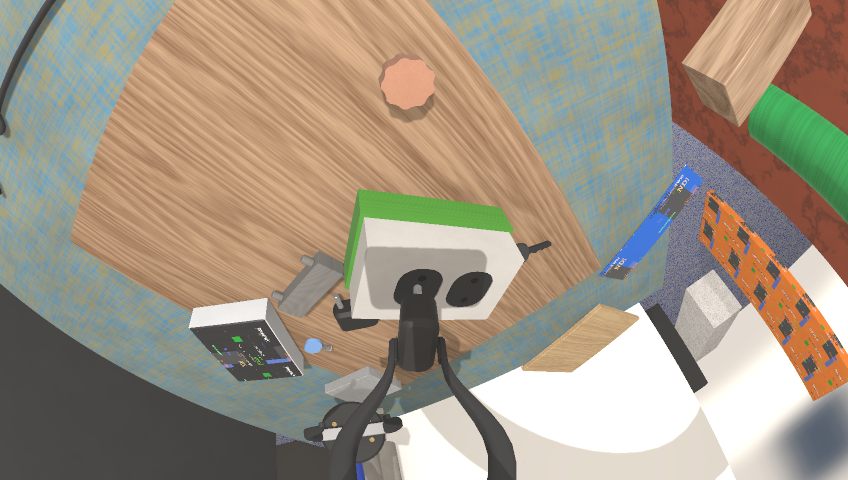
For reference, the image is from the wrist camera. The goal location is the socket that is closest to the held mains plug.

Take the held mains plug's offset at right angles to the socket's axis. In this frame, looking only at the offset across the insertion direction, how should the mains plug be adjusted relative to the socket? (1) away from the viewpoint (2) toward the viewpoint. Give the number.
1

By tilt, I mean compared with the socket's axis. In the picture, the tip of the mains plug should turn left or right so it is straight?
left

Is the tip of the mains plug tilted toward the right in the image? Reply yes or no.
yes

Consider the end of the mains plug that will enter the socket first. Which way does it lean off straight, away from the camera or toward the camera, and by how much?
Away from the camera, 19.4°

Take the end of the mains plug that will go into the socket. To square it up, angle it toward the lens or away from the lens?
Toward the lens

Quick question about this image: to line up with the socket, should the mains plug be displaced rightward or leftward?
It should be displaced rightward.

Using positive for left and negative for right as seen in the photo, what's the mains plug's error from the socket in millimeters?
+3 mm

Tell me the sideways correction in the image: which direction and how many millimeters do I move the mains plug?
Right, 3 mm

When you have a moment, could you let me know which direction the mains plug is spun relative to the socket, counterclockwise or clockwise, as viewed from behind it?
Counterclockwise

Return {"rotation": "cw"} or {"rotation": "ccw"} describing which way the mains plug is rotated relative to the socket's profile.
{"rotation": "ccw"}

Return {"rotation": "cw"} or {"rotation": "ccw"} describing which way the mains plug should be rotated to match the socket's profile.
{"rotation": "cw"}

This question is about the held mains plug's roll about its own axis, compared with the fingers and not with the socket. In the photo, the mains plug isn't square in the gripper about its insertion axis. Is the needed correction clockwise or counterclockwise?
Counterclockwise
